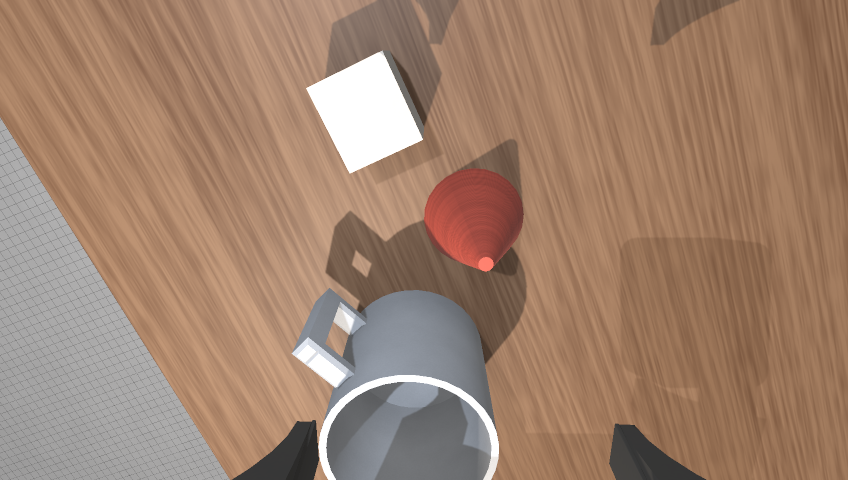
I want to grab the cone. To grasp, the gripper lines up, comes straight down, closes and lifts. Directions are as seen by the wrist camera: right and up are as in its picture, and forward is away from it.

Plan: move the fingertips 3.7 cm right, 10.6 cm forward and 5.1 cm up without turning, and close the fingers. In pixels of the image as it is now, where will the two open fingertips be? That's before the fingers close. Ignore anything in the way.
(441, 247) and (611, 248)

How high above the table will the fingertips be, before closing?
5.4 cm

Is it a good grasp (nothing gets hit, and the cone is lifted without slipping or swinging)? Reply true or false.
true
